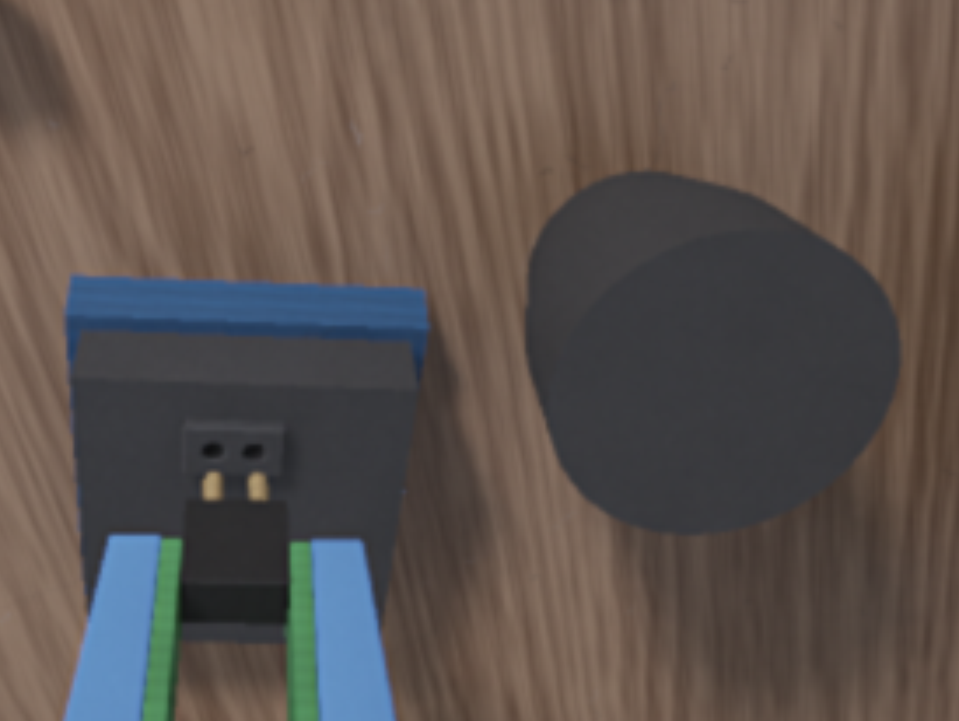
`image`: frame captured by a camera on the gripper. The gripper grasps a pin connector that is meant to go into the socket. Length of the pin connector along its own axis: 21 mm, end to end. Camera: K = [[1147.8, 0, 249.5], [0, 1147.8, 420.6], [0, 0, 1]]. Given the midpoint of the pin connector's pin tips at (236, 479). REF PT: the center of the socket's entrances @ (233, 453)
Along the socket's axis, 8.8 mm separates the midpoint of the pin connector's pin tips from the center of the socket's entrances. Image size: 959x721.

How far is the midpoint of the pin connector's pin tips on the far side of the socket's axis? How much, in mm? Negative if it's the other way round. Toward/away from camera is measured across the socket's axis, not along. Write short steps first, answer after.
Tip at (236, 479), socket at (233, 453)
Gap along the axis ≈ 8.8 mm
Pushed straight in, it lands at (237, 433)
Its miss has a component of 20.1 px to the near side
Scale that way ≈ 6.37 px/mm
Offset = 20.1 / 6.37 = 3.2 mm
Answer: -3.2
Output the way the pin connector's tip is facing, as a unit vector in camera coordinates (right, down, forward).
[-0.01, -0.57, 0.82]
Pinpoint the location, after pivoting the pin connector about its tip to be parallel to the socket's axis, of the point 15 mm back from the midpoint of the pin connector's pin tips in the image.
(233, 570)
